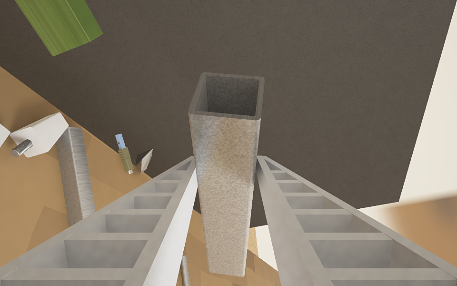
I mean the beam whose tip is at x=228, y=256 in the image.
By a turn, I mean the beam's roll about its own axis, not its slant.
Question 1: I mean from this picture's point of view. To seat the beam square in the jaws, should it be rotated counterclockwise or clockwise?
Counterclockwise
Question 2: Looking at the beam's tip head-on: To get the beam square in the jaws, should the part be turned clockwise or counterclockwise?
Clockwise
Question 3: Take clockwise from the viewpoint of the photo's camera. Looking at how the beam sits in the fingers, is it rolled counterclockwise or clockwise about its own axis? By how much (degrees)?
8° clockwise
